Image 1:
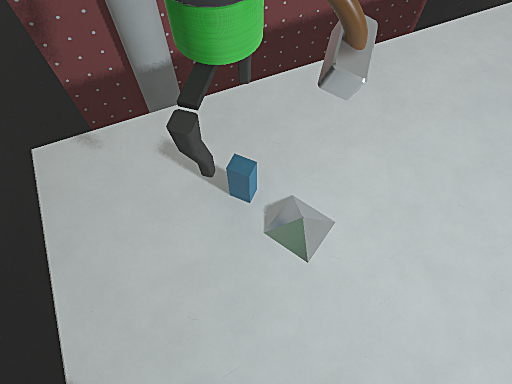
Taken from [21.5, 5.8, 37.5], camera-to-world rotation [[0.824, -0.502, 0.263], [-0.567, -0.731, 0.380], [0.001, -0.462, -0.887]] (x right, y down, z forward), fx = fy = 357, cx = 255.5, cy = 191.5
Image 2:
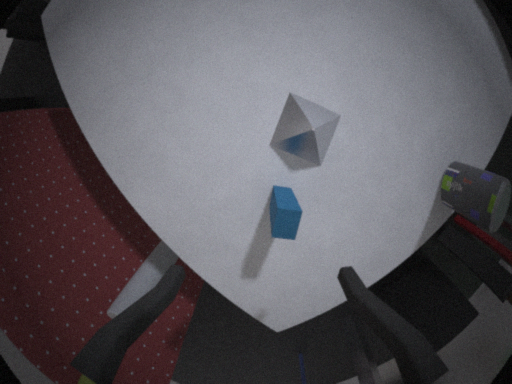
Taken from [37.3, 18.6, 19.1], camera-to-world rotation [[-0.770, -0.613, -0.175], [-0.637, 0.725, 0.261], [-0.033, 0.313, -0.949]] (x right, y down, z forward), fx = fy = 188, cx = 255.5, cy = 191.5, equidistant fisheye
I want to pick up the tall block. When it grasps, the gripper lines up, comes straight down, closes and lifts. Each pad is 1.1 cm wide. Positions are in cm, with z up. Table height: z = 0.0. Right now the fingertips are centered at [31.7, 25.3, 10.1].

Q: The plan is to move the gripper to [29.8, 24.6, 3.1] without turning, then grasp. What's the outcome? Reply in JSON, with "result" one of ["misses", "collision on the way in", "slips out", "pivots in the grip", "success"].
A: {"result": "misses"}
